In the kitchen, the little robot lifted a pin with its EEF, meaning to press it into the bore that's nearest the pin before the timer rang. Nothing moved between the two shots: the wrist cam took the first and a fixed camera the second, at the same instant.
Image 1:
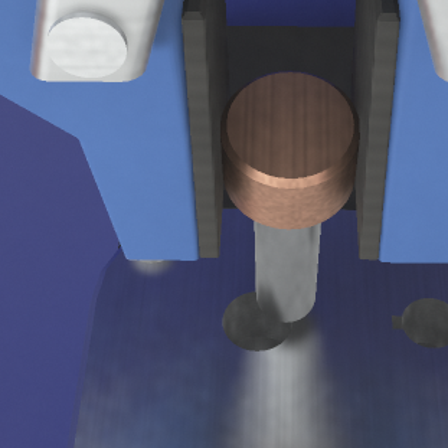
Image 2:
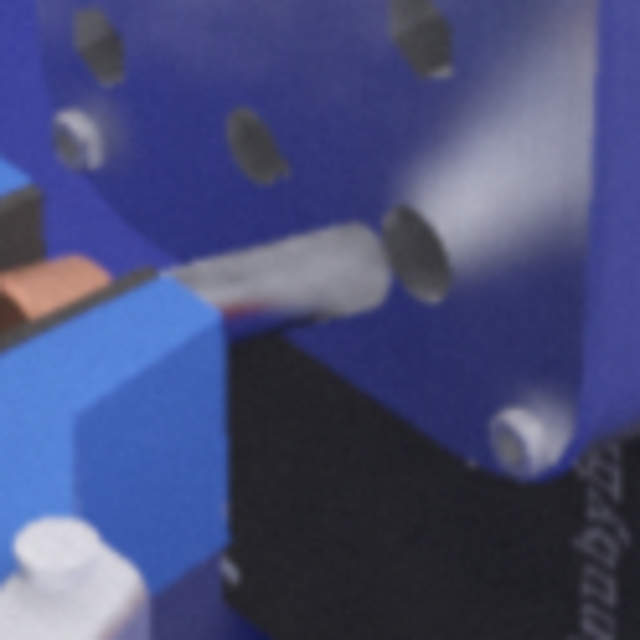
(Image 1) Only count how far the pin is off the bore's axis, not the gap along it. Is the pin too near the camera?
No
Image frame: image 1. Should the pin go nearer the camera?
Yes
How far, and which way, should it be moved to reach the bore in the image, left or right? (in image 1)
2.6 mm left
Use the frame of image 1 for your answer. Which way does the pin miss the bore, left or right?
right
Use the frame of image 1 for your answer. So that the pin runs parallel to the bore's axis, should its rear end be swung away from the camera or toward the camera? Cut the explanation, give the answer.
Away
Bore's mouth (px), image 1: x=257, y=320
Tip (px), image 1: x=285, y=294
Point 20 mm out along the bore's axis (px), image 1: x=254, y=178
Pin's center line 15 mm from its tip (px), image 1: x=287, y=215
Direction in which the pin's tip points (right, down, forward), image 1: [0.00, 0.59, 0.81]
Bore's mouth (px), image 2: x=416, y=253
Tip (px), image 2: x=360, y=265
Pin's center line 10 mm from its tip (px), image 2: x=238, y=297
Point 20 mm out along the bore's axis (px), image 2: x=167, y=370
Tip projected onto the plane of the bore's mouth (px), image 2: x=389, y=252
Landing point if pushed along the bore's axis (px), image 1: x=285, y=309
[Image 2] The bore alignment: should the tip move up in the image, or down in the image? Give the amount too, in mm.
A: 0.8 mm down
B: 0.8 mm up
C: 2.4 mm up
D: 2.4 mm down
A
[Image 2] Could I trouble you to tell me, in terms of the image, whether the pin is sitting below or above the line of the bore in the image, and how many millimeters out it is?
Above, 0.8 mm
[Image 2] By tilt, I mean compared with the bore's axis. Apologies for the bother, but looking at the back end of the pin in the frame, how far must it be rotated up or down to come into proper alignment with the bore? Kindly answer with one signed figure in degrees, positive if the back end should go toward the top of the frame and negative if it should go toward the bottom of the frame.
-8.1°
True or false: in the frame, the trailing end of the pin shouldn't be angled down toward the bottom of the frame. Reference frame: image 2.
False
